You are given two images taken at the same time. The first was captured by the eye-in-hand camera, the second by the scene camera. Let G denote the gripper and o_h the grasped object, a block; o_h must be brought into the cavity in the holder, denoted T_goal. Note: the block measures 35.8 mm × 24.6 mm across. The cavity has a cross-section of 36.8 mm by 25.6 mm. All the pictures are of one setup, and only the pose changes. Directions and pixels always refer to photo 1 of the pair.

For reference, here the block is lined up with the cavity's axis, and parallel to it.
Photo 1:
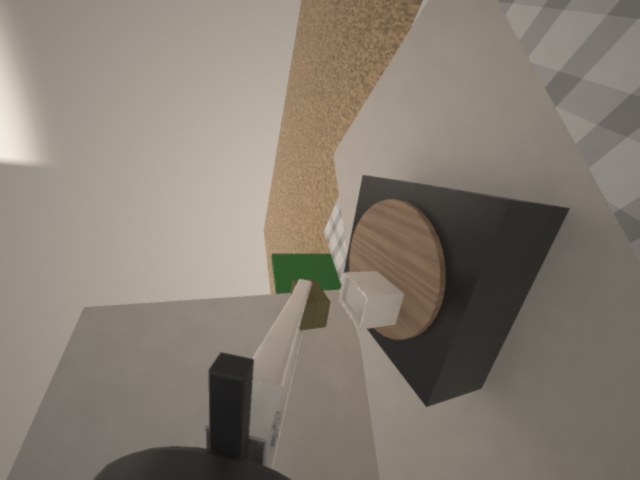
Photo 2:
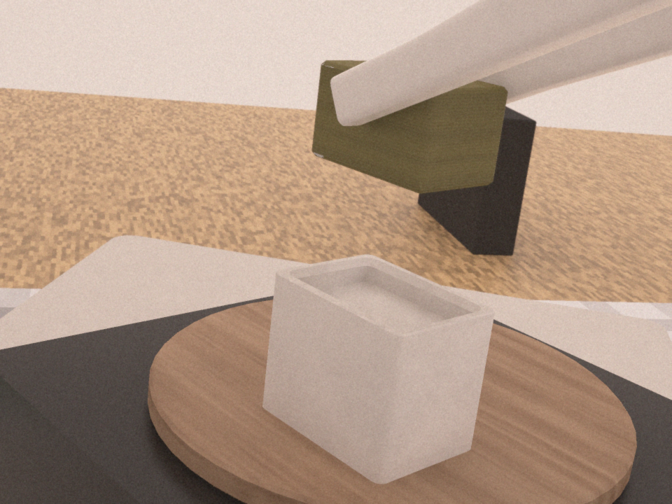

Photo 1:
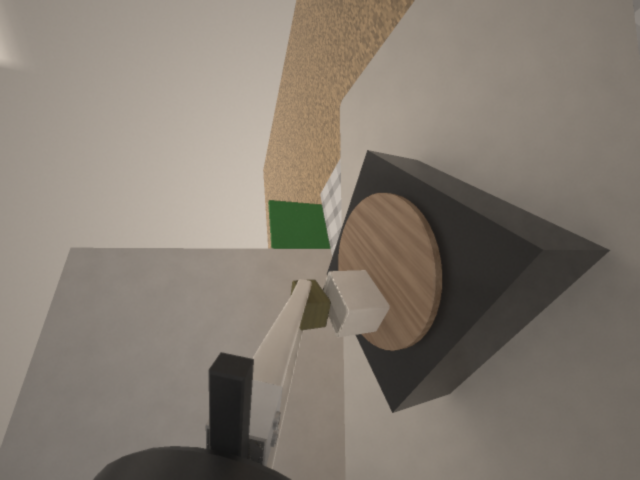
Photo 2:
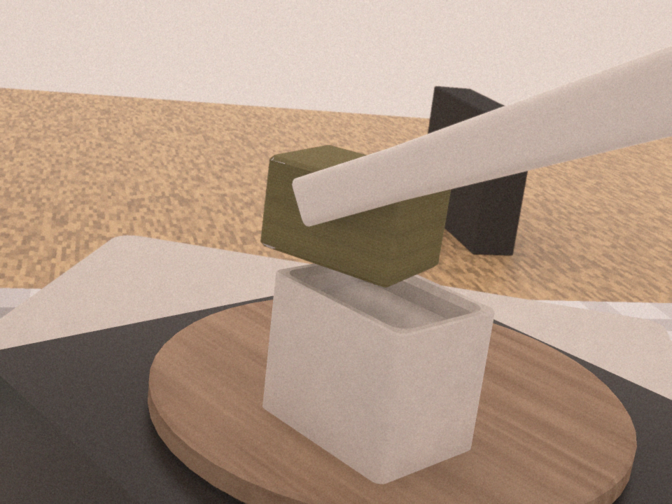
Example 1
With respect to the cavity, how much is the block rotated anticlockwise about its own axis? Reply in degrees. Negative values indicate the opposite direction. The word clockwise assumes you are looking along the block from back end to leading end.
+14.7
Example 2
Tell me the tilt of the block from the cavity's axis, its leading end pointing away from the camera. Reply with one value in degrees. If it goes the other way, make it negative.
+0.9
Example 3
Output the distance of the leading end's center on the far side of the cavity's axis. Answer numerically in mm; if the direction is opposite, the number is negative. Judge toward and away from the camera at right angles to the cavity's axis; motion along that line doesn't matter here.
+8.9
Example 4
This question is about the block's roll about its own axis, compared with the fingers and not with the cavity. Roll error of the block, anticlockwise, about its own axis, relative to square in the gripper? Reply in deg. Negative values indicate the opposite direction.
0.0
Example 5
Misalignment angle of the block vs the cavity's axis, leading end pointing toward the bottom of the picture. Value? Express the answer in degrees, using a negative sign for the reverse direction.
-0.1
